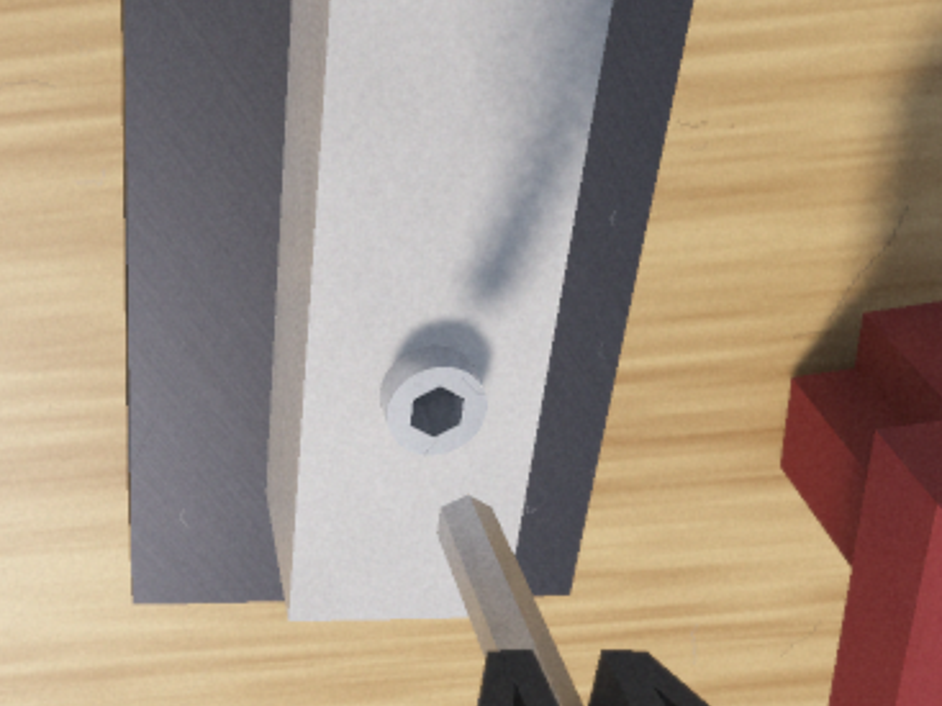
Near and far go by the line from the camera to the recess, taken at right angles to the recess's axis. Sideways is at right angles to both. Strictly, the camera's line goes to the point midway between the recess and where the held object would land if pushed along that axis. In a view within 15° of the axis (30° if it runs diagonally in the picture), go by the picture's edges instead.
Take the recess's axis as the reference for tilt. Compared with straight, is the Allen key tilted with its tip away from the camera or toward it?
It's tilted with its tip away from the camera.

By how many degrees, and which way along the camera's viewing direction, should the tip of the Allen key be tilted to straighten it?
4° toward the camera

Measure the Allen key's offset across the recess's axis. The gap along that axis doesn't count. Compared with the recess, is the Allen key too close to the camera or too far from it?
Too far

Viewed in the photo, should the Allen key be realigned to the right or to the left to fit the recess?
Right

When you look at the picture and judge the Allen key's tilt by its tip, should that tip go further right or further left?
The tip should go further right.
